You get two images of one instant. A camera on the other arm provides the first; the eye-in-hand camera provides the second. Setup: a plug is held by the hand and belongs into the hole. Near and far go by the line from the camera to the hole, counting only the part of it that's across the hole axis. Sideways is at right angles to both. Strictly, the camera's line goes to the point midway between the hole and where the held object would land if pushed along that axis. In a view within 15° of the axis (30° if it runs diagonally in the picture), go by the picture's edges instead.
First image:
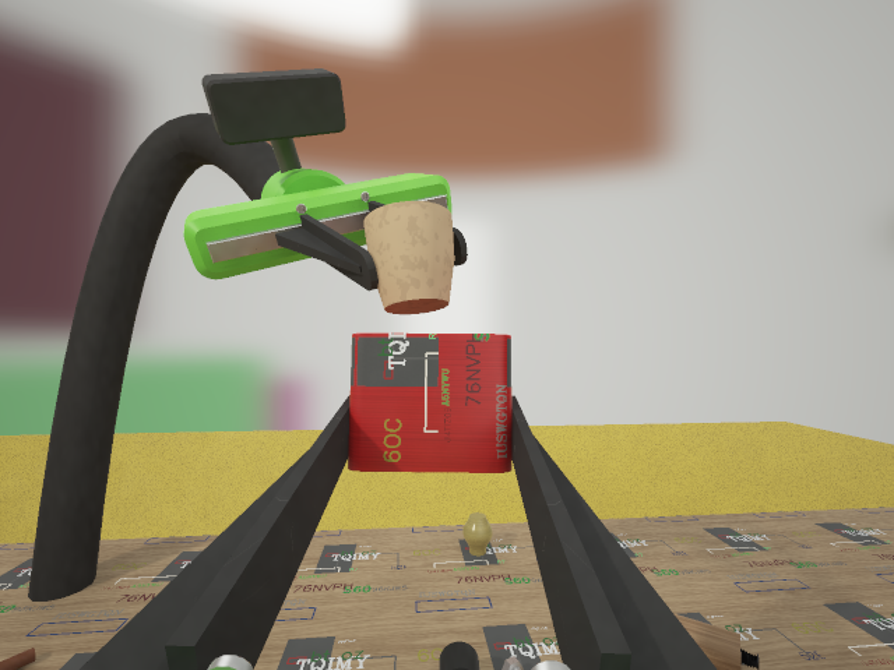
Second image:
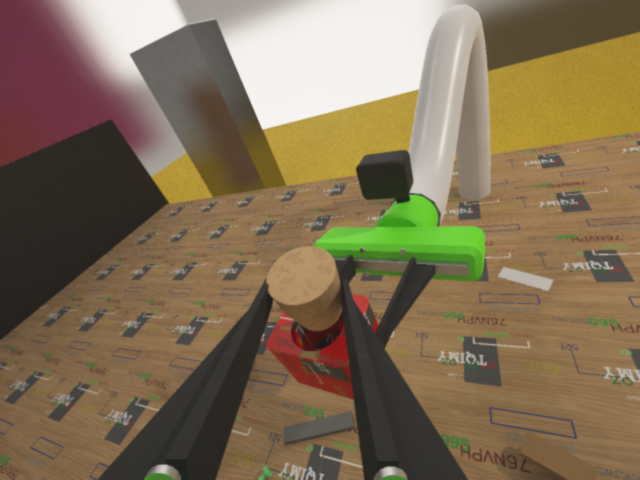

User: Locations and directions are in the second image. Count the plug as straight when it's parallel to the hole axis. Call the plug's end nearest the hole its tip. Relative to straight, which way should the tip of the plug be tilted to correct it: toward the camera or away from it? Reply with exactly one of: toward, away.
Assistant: toward
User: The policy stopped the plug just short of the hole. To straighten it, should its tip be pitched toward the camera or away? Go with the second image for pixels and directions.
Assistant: Its tip should be pitched toward the camera.
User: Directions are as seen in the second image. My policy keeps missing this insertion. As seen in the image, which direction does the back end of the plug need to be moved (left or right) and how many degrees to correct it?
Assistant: Left, 2 degrees
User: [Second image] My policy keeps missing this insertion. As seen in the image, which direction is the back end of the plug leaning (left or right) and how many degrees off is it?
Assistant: Right, 2 degrees
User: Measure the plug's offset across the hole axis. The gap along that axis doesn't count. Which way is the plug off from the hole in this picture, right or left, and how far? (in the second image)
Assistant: Right, 5.0 mm
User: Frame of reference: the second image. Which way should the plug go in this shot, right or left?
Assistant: It should go left.
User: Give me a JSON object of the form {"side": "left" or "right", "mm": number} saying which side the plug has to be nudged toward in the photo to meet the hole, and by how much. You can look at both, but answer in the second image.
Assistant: {"side": "left", "mm": 5.0}
